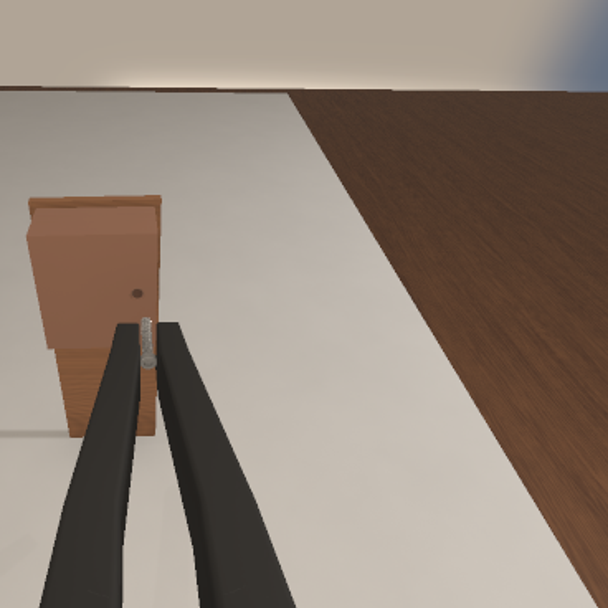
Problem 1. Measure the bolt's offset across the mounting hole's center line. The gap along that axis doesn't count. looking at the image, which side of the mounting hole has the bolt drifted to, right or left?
right
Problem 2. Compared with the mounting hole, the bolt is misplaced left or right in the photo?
Right
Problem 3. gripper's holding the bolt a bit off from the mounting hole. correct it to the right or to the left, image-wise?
to the left
